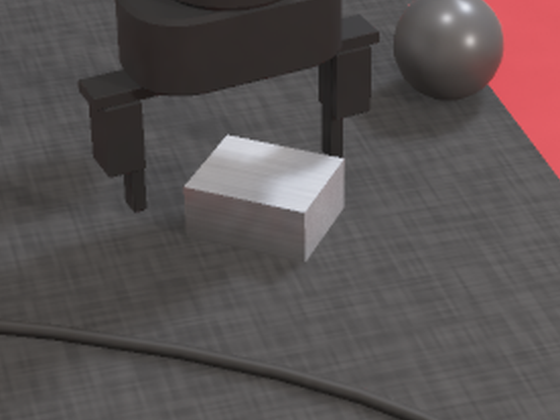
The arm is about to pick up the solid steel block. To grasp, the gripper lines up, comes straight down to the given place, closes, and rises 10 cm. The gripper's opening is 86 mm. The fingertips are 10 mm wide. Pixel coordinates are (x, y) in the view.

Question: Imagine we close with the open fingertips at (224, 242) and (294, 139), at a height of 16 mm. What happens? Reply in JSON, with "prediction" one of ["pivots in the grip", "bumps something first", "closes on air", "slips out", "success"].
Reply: {"prediction": "success"}
